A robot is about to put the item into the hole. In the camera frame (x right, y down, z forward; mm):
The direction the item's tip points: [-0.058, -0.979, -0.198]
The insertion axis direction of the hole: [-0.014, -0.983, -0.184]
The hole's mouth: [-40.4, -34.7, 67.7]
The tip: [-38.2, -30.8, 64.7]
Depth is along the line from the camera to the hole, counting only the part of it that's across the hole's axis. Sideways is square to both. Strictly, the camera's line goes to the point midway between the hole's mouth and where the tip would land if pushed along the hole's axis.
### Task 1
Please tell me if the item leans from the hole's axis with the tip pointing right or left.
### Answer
left
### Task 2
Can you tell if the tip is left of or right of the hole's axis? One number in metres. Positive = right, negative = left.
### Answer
0.0001
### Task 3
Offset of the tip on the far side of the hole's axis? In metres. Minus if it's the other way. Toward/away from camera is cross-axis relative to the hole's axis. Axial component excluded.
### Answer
-0.0043
